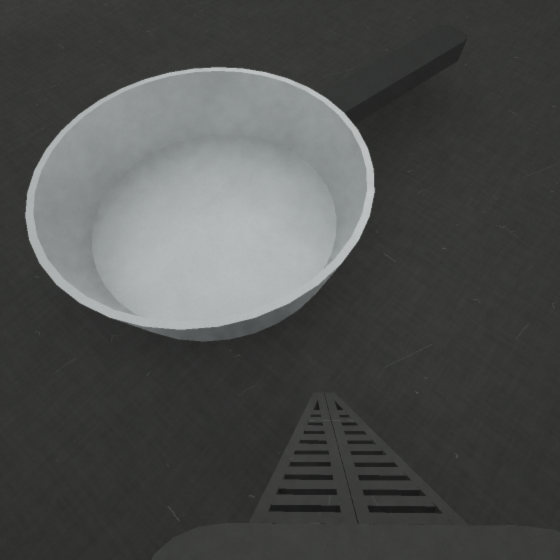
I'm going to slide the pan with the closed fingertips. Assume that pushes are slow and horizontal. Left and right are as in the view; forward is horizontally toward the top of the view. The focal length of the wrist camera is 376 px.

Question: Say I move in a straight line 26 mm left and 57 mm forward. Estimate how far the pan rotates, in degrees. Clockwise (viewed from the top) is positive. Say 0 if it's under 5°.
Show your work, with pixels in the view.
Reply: The push goes from [323, 400] to [264, 281].
In the view, it goes mostly up.
The center of mass is at [224, 200].
The push's line passes through the center of mass.
Pushing up, through the center of mass, slides it with almost no turn.
Answer: 0
